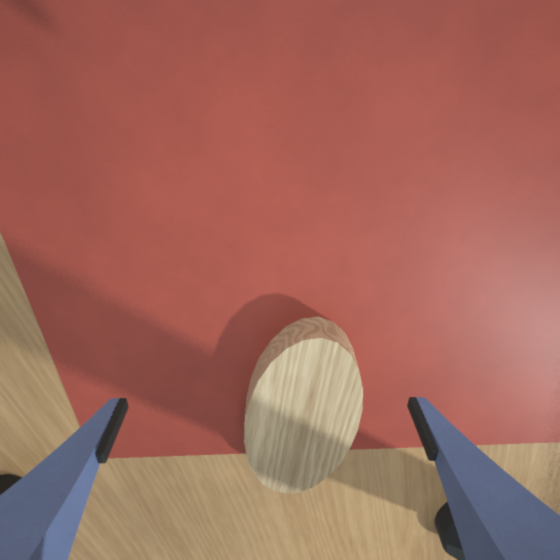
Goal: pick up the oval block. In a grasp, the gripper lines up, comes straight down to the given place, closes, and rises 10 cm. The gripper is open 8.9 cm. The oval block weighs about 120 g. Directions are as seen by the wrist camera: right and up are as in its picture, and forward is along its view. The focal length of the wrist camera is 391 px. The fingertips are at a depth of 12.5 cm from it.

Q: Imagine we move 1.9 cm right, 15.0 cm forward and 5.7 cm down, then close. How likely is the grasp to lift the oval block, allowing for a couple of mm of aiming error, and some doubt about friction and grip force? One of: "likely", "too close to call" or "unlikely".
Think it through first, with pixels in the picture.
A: Open fingertips: (238, 416) and (365, 415)
Their height above the table: 1.1 cm
Way in: clear.
The fingers overlap it by 1.0 cm from their tips.
Width at the pads: 7.6 cm
Once gripped, the pads press on it head-on.
Weight: about 120 g
Center of mass: (300, 414), 0.2 cm horizontally from the middle of where it's gripped
The pads can hold that.
Answer: likely

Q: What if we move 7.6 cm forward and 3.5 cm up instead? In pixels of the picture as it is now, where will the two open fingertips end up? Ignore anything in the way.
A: (186, 287) and (359, 288)

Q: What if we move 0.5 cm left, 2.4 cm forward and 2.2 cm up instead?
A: (138, 323) and (373, 323)

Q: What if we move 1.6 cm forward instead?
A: (145, 388) and (393, 387)

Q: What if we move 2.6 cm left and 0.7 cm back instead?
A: (33, 409) and (330, 407)
